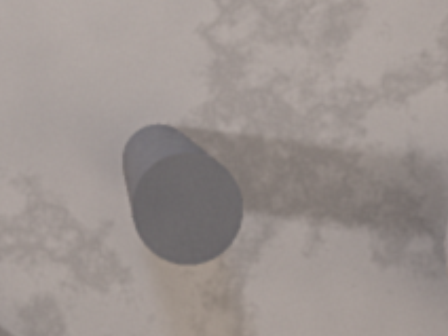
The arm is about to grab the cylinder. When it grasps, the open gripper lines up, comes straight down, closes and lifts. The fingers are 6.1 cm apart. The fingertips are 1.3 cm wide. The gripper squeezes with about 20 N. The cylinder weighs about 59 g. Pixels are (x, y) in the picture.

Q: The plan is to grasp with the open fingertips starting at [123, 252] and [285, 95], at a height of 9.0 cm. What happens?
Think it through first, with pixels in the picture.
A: Way in: clear.
The fingers overlap it by 2.3 cm from their tips.
Width at the pads: 2.9 cm
Once gripped, the pads press on it head-on.
Weight: about 59 g
Center of mass: [170, 179], 0.1 cm horizontally from the middle of where it's gripped
The pads can hold that.
Answer: It's held firmly, and lifts cleanly.
